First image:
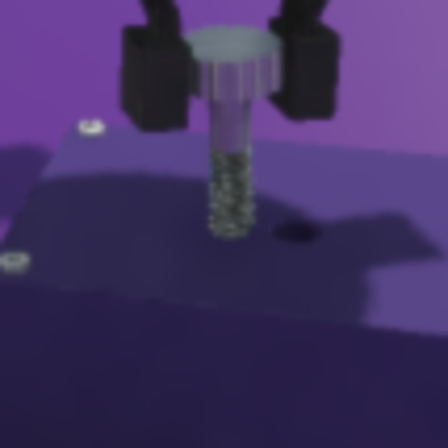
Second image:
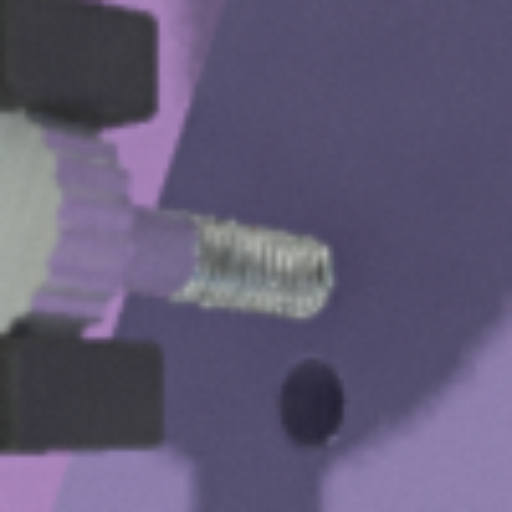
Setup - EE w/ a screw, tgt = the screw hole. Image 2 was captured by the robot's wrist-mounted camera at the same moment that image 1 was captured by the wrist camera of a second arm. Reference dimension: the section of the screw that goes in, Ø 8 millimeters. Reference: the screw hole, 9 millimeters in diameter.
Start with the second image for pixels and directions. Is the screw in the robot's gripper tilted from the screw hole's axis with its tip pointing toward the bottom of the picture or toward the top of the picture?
down
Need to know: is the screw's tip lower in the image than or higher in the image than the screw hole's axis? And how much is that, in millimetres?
12 mm higher
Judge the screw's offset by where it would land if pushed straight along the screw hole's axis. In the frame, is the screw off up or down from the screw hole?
up
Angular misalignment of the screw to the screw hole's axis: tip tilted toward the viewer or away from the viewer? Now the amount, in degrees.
0.4 degrees away
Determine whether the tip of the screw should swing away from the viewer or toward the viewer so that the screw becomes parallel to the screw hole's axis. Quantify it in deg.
0.4 degrees toward
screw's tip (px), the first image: (231, 229)
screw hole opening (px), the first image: (295, 230)
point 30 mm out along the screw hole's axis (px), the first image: (302, 84)
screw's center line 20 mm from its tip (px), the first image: (230, 132)
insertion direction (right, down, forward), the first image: [0.02, 0.95, 0.32]
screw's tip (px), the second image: (305, 278)
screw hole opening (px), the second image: (306, 403)
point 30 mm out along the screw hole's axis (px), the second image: (65, 396)
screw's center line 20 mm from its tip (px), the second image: (152, 251)
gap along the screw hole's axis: 1 mm
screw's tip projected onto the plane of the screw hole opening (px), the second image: (315, 279)
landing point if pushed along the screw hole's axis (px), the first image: (231, 235)
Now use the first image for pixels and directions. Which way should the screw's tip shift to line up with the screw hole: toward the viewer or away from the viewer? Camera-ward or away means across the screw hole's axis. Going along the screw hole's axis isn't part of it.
away
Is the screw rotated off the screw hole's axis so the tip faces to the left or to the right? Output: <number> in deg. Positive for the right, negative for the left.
2.6
